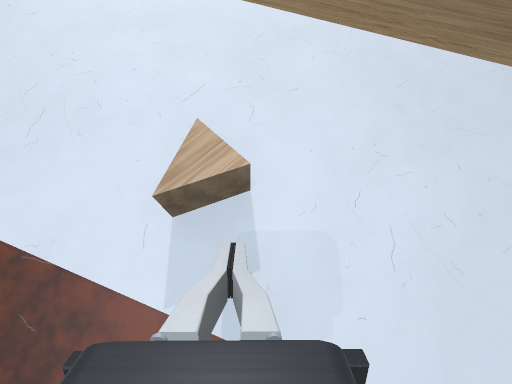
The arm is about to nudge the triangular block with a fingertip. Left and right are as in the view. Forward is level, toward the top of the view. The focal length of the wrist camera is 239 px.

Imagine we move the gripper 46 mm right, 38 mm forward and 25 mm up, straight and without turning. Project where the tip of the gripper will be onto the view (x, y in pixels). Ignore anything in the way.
(317, 179)

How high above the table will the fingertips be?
33 mm

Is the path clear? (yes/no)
yes
